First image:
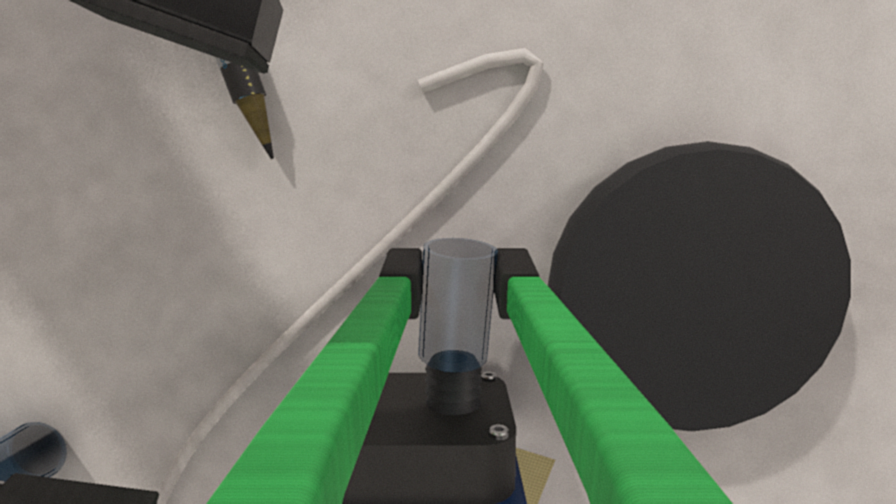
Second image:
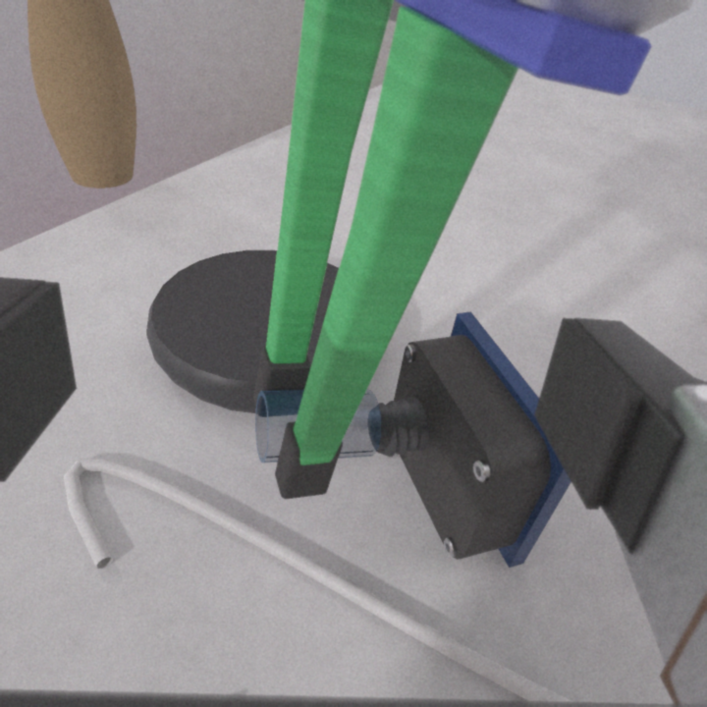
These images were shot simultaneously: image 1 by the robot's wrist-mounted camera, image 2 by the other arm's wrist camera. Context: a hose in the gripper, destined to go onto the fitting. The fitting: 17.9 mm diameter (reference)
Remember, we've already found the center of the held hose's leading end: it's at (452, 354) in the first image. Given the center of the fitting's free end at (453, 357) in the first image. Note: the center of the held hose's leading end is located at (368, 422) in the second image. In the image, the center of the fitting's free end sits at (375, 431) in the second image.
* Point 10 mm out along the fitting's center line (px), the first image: (453, 327)
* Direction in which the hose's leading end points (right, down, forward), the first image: [-0.07, 0.95, 0.30]
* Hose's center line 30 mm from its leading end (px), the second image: (274, 426)
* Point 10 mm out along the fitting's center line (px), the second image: (346, 437)
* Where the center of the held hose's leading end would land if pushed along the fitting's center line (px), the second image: (377, 420)
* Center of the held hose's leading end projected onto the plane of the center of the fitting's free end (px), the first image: (452, 364)
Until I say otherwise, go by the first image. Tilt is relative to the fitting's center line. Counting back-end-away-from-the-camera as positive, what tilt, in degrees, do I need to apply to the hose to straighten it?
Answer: 7 degrees
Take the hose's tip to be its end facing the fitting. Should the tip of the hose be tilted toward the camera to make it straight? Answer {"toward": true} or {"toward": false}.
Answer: {"toward": true}
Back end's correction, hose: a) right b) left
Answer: b
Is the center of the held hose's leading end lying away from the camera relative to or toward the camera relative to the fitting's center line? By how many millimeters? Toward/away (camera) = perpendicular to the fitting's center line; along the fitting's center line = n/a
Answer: Toward, 5 mm
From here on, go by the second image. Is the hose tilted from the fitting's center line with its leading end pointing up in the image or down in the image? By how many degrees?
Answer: Down, 7°
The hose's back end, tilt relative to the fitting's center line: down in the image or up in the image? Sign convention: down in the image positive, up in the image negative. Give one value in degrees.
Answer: -7
